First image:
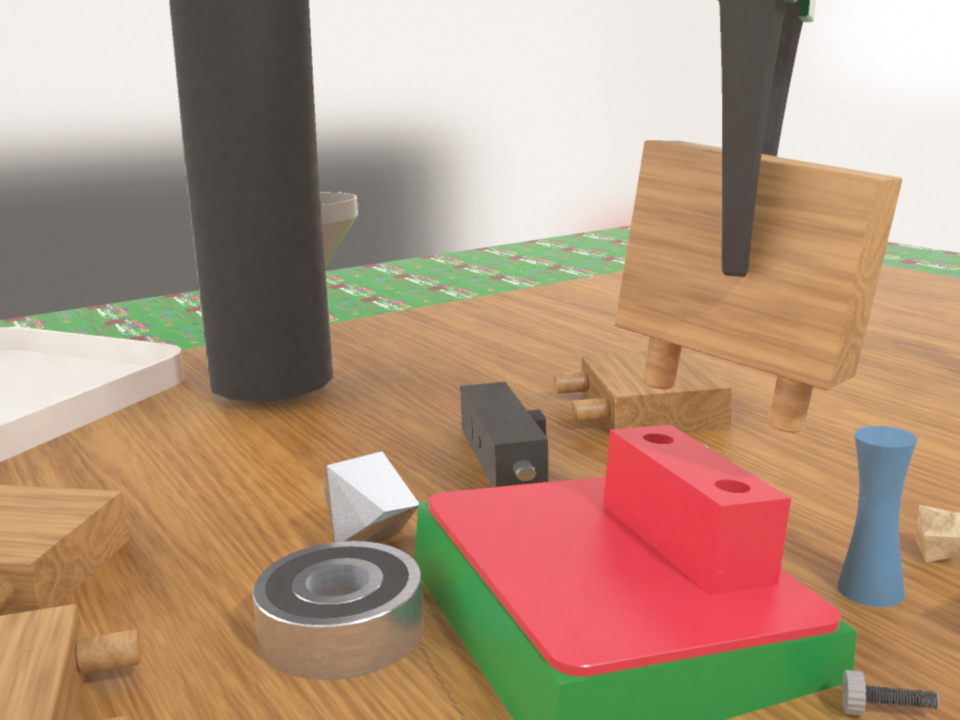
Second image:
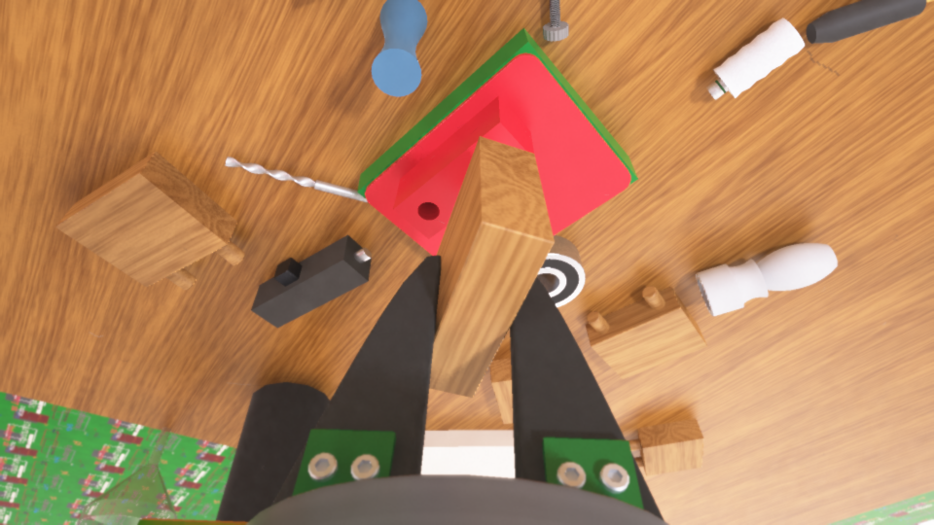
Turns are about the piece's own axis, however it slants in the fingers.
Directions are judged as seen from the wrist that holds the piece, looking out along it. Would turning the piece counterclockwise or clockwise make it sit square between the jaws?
Counterclockwise
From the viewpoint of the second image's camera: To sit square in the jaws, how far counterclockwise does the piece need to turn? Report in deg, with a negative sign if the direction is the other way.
+17
